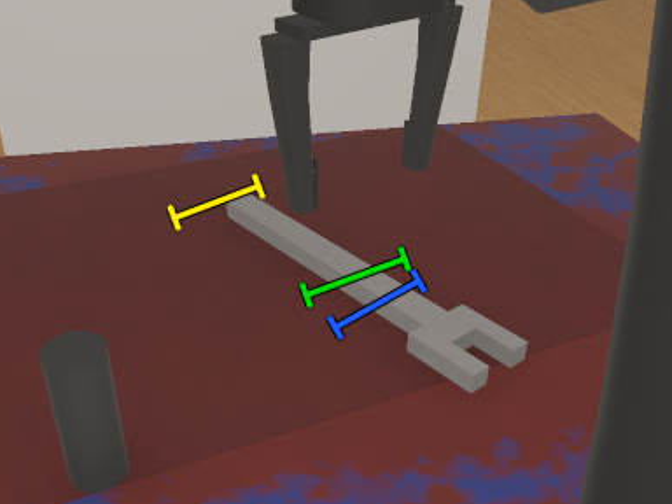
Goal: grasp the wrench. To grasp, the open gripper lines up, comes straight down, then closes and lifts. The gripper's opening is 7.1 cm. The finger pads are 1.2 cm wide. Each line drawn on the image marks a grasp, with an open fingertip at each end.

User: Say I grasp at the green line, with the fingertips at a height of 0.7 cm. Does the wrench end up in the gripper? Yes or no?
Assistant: Yes
